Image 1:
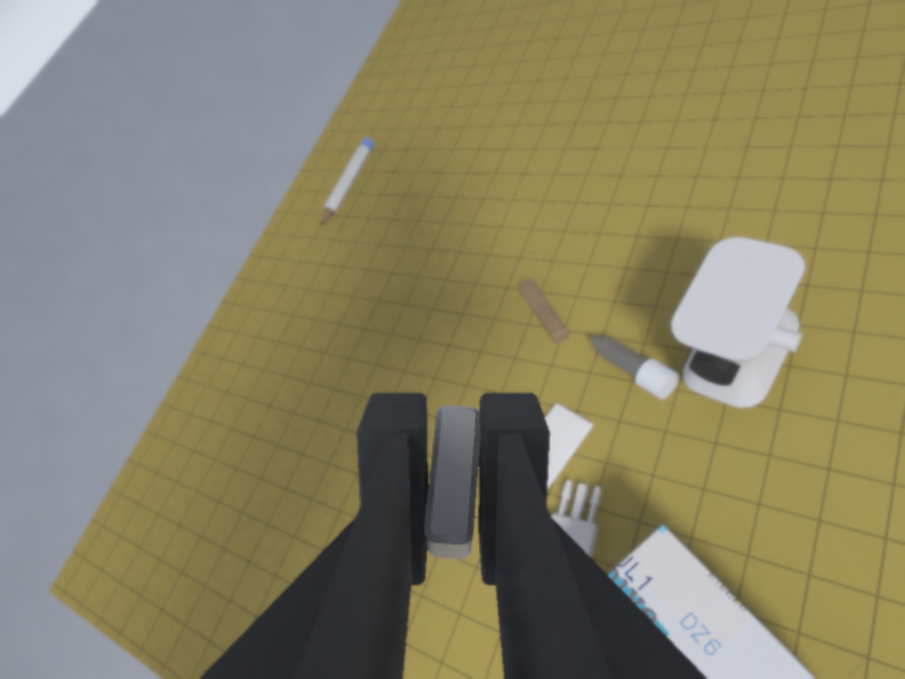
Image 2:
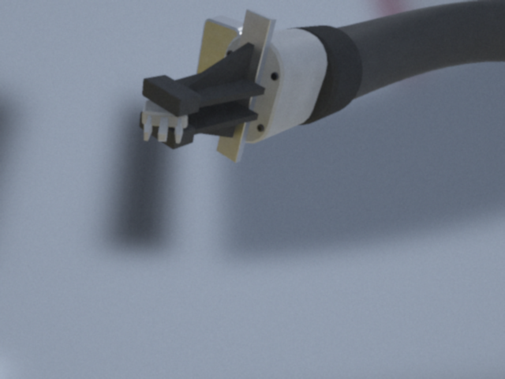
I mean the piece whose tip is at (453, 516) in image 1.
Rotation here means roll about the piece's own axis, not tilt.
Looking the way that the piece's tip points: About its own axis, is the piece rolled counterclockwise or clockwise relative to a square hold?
clockwise
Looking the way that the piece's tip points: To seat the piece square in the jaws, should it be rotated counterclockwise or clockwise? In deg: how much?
5° counterclockwise
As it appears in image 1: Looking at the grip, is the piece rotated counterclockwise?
no
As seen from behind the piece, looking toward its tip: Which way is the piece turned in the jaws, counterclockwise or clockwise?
clockwise
